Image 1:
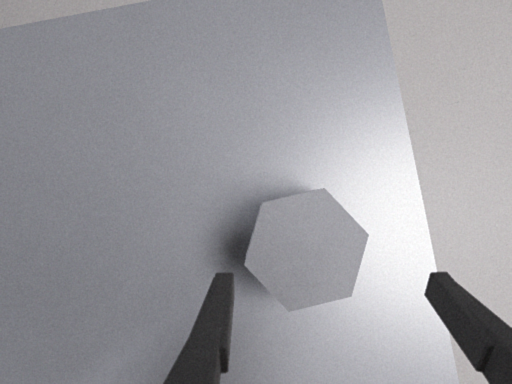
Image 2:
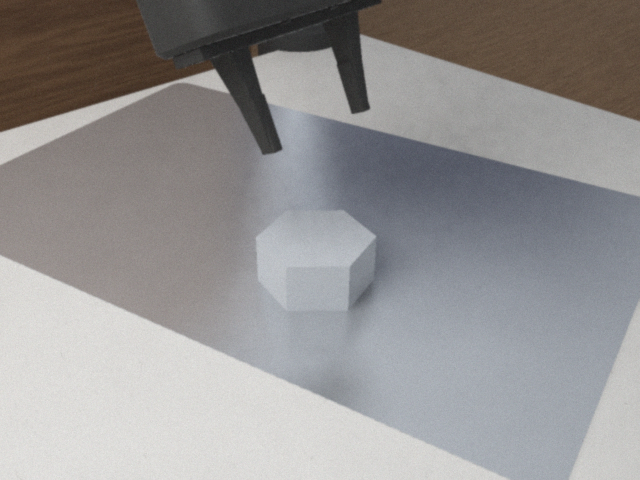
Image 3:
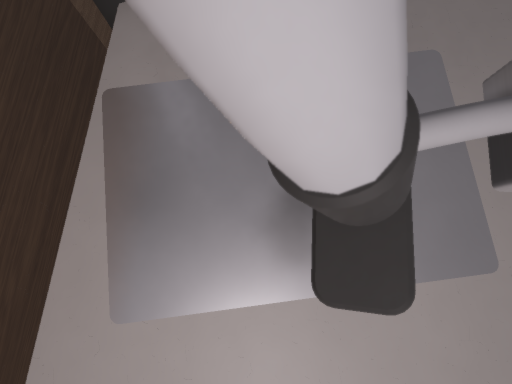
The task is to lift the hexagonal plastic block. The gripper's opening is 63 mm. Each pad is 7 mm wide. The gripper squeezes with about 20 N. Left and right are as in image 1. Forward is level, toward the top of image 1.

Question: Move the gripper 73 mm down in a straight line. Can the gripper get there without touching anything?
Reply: No
